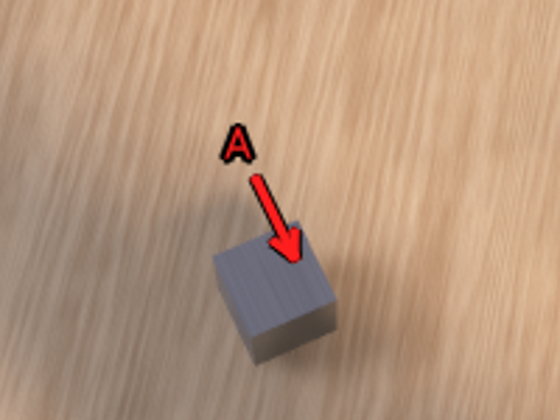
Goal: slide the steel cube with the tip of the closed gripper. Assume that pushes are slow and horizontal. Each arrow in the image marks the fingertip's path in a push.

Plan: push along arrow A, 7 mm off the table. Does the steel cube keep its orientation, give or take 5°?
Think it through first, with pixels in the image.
The push goes from (256, 178) to (294, 256).
In the image, it goes mostly down.
The center of mass is at (275, 293). Projected to the push's height, it's at (276, 299).
The push's line passes right of the center of mass.
Pushing down, right of the center of mass, turns it clockwise.
Answer: No
